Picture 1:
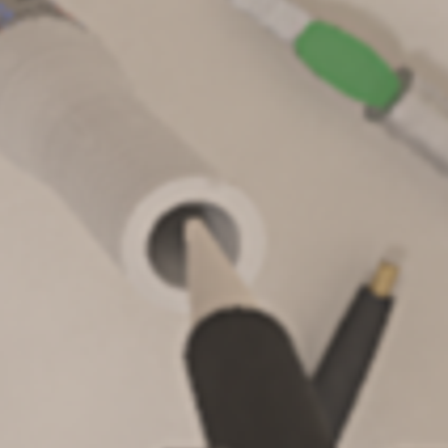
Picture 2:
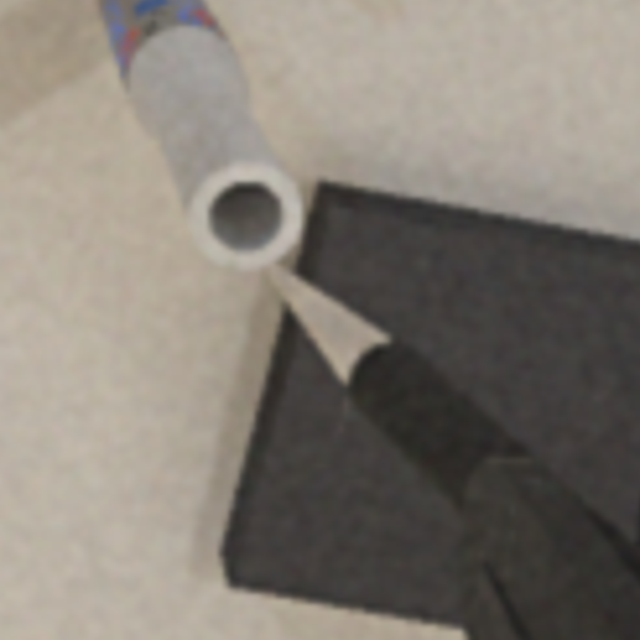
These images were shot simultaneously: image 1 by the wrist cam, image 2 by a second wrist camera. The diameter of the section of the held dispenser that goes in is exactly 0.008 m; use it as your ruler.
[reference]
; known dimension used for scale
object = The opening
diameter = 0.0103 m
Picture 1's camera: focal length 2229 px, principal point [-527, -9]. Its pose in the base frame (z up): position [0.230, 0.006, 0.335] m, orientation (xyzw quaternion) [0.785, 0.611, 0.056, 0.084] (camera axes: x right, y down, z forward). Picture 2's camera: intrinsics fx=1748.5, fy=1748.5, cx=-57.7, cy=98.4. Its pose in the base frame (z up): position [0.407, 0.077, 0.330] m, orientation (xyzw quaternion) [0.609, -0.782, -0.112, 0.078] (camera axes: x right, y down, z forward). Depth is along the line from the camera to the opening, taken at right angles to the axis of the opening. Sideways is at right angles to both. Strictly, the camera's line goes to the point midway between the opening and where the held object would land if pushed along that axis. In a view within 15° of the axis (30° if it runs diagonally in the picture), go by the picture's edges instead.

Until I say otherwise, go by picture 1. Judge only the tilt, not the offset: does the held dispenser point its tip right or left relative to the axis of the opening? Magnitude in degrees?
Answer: 11° right

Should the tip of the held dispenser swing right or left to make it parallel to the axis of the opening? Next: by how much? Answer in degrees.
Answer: 11° left

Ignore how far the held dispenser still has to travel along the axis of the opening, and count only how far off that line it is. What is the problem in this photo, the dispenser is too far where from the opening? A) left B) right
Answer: A

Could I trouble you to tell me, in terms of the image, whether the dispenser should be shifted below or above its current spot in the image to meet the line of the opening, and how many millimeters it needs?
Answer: Below, 4.6 mm

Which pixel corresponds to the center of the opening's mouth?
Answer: [193, 245]

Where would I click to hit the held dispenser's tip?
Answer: [194, 226]

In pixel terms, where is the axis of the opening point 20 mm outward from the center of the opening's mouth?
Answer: [254, 308]

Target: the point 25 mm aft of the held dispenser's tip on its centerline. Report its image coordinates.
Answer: [223, 310]

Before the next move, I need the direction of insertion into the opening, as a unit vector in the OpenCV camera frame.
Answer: [0.01, -0.20, 0.98]

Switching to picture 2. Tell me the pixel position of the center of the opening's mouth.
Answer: [246, 216]

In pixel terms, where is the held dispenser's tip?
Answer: [271, 268]

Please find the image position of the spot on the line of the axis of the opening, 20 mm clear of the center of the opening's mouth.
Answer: [270, 270]

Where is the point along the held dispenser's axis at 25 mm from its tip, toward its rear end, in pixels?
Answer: [346, 340]

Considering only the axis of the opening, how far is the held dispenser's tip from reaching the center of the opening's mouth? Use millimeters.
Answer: 7.5 mm

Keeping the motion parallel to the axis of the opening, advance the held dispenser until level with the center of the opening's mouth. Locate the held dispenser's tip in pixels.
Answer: [262, 248]

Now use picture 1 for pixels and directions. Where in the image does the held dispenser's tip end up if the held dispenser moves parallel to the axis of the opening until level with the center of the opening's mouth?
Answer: [173, 204]

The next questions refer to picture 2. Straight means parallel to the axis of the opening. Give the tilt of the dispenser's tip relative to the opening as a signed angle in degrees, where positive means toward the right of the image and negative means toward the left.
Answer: -10°

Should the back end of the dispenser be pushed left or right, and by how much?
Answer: Left, 10°
